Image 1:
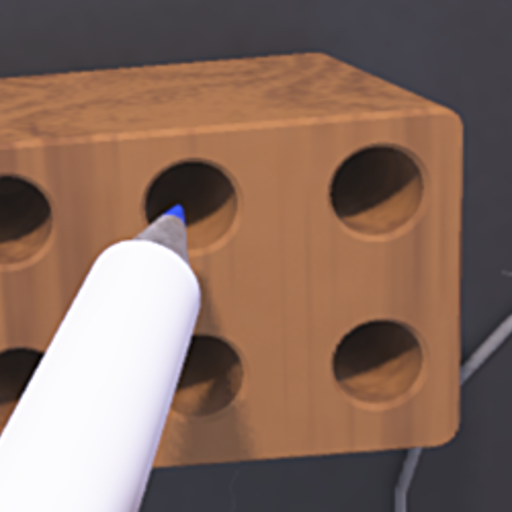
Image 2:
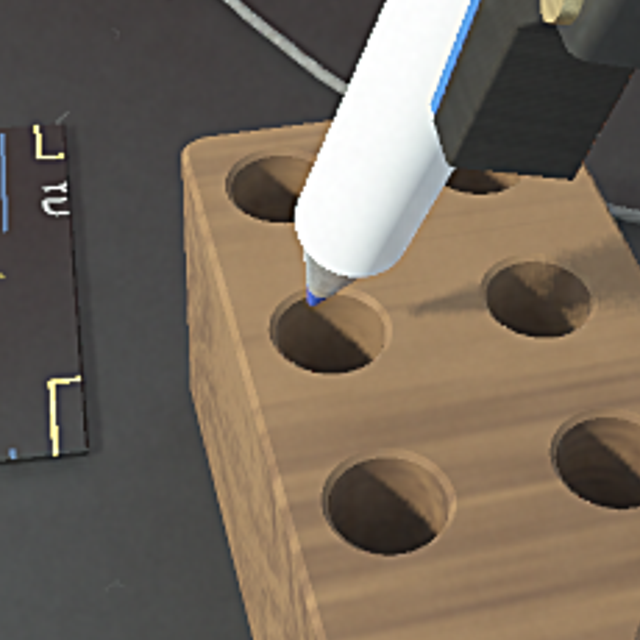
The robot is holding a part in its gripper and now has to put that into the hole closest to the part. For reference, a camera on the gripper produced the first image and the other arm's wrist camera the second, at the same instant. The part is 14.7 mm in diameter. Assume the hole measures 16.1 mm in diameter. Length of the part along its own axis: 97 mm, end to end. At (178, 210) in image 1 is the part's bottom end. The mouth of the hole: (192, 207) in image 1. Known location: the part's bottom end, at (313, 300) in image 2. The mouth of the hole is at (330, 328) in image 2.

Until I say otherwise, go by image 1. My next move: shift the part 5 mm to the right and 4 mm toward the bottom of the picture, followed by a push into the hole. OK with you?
No. Tilt the part's rear end 22 degrees to the right and 7 degrees toward the top of the picture, pivoting on its leading end. Then make that move, and guide it straight in.
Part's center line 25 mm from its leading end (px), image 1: (144, 290)
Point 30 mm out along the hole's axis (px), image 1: (243, 281)
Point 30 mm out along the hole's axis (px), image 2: (337, 172)
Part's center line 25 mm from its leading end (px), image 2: (352, 223)
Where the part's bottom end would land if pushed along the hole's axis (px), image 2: (311, 356)
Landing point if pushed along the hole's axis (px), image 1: (163, 187)
